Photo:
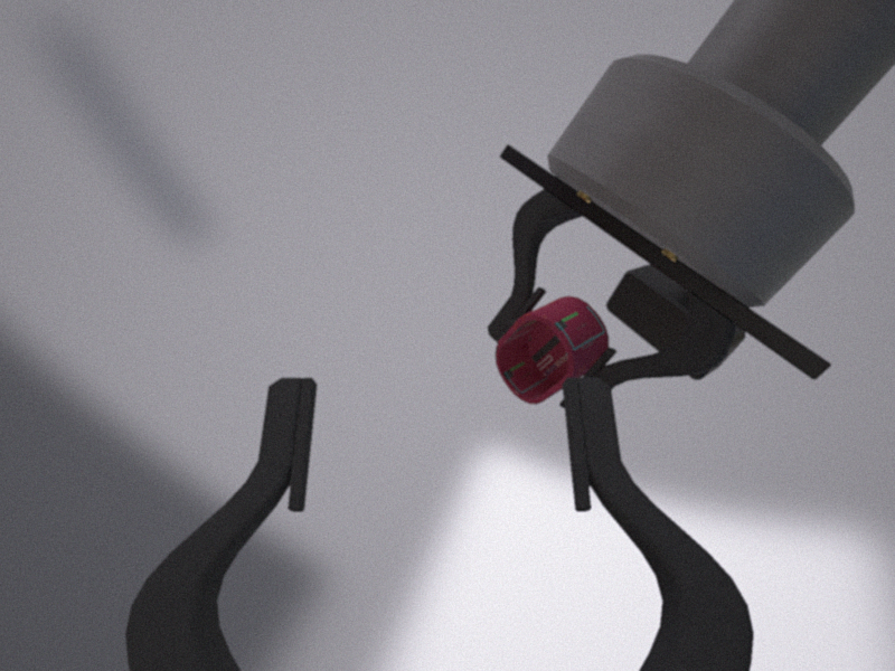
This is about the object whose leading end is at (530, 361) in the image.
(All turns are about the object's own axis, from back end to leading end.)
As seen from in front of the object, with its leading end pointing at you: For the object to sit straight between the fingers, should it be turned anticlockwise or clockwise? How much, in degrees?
Anticlockwise, 17°
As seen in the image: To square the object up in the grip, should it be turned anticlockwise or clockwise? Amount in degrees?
Anticlockwise, 17°
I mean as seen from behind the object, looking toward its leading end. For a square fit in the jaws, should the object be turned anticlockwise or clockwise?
Clockwise
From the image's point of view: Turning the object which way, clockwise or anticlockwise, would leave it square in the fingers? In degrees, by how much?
Anticlockwise, 17°
